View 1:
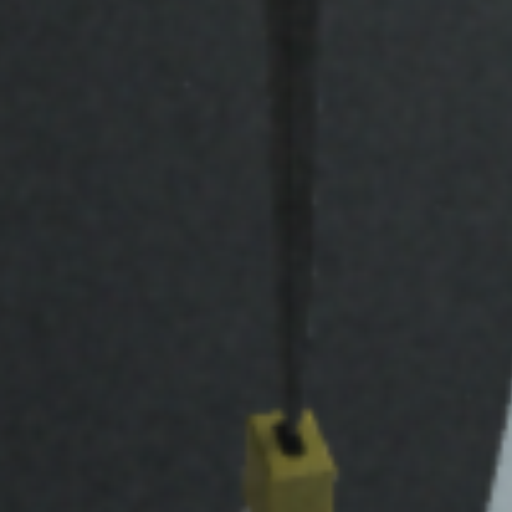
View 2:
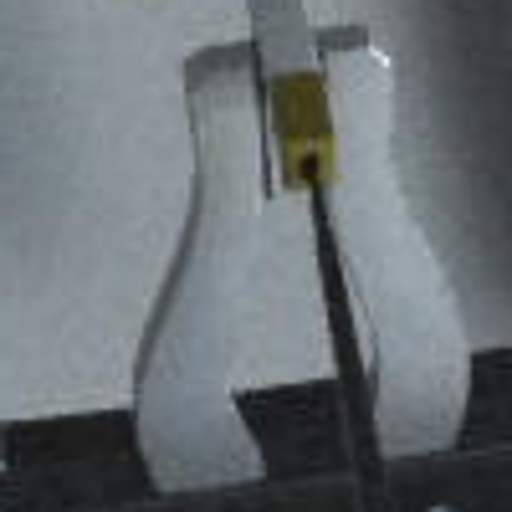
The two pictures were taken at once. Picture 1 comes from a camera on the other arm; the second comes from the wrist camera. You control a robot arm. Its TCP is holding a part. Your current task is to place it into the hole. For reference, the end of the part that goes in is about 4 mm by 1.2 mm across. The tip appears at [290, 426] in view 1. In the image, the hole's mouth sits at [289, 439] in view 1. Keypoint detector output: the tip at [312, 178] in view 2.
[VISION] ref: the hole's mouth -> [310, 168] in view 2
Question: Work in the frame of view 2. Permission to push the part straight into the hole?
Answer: Yes. It's lined up and straight, so guide it straight in.

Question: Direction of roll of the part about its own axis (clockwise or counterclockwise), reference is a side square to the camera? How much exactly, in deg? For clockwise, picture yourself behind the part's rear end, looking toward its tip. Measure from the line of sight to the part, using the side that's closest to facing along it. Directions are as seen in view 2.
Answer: Can't tell exactly from this view: somewhere between 33 deg clockwise and 13 deg counterclockwise. I'd look again from closer, or from another side.

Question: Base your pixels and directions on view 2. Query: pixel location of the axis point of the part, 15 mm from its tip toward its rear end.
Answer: [342, 331]

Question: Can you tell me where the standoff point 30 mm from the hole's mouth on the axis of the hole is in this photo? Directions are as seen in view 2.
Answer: [374, 491]

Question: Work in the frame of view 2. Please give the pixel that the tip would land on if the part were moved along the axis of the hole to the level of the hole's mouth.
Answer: [310, 168]

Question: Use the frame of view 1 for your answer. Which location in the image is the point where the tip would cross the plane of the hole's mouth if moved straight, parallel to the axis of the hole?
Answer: [289, 439]

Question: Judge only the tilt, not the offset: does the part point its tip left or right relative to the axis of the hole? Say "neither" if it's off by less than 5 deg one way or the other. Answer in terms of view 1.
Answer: neither
